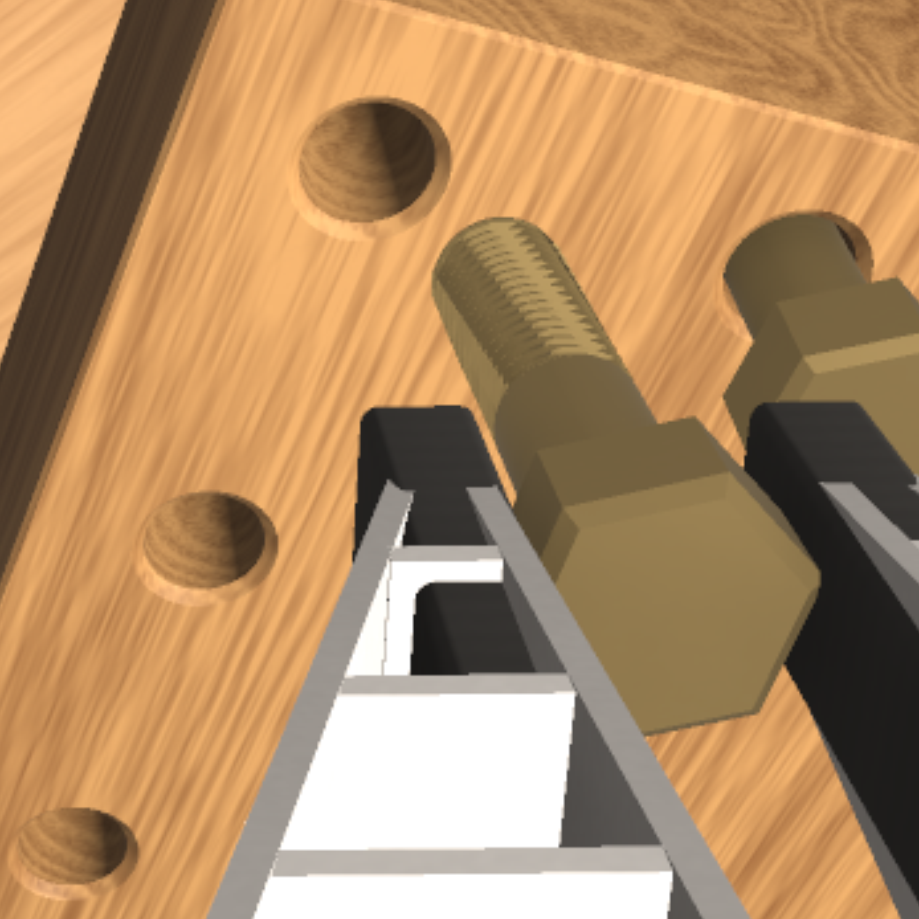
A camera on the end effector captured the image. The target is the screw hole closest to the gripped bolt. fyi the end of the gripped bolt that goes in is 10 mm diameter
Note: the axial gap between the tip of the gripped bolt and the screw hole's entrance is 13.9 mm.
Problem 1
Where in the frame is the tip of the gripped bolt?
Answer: (496, 276)

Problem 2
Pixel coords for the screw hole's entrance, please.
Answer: (369, 170)

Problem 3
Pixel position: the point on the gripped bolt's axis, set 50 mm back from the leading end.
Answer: (653, 593)

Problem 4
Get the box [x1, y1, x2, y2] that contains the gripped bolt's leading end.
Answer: [432, 216, 561, 336]

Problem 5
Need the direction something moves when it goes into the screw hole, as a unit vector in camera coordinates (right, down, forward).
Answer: [-0.02, -0.62, 0.78]

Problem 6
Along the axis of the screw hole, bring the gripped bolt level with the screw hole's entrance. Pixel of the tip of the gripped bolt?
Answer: (465, 182)

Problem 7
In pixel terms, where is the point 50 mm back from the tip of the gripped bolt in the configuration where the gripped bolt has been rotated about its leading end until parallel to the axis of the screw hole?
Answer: (644, 733)

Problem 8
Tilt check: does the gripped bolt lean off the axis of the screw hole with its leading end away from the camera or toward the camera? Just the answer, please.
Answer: away

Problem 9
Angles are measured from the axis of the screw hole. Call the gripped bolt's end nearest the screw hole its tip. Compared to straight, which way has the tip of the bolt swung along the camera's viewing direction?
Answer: Away from the camera

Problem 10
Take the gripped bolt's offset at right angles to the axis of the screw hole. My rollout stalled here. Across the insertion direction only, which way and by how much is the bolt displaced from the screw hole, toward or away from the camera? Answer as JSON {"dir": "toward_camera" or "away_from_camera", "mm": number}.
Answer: {"dir": "away_from_camera", "mm": 3.8}

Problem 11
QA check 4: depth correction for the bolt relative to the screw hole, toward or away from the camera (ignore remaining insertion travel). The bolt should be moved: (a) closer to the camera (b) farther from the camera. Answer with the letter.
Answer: a
